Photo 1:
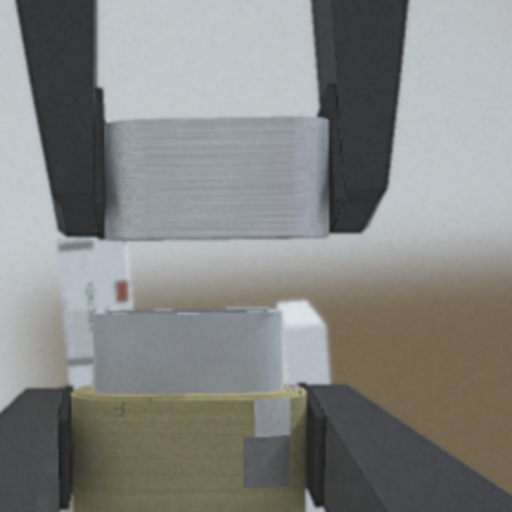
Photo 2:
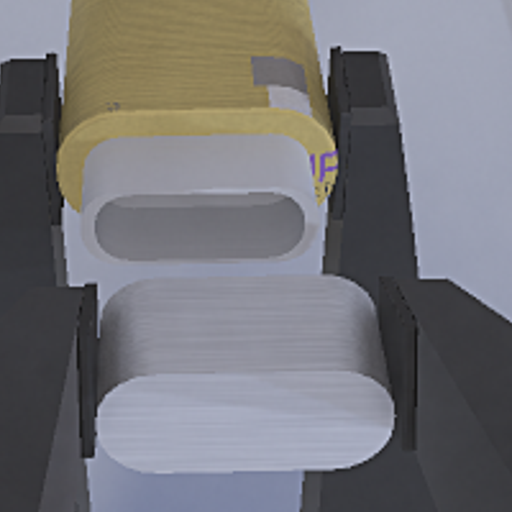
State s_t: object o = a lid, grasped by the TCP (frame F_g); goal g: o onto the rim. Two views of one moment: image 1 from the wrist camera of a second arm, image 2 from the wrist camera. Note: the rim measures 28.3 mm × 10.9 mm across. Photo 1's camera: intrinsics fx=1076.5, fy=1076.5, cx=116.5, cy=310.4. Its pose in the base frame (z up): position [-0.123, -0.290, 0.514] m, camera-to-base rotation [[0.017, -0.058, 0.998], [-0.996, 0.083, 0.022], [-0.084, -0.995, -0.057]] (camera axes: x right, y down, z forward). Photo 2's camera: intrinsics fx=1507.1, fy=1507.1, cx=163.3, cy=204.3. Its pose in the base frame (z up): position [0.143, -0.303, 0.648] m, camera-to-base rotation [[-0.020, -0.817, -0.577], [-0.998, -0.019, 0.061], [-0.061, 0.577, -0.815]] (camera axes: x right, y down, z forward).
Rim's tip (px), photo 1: (187, 311)
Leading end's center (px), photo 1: (216, 239)
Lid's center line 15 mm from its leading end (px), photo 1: (215, 133)
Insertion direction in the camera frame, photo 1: [0.01, 1.00, 0.06]
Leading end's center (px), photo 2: (237, 323)
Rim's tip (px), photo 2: (199, 227)
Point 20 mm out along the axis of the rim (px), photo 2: (205, 336)
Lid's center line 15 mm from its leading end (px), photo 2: (244, 413)
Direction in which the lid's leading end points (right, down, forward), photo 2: [-0.01, -0.58, 0.82]
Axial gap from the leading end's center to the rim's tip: 11 mm
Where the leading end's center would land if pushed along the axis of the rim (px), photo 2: (233, 268)
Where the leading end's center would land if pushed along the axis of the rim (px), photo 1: (217, 313)
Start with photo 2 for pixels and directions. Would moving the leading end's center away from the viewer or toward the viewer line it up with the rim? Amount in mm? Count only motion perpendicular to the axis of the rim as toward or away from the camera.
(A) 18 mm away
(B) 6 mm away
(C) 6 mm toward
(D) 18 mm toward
C
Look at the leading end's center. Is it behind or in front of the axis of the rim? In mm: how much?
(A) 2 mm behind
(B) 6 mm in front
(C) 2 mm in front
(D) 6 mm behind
D
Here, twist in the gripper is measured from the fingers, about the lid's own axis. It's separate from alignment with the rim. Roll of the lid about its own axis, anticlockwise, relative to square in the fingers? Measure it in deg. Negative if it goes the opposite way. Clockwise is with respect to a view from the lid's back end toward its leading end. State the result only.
0
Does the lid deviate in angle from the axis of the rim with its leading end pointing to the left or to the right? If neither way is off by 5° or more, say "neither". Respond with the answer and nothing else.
neither
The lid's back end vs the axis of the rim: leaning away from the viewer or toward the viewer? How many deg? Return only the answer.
0°
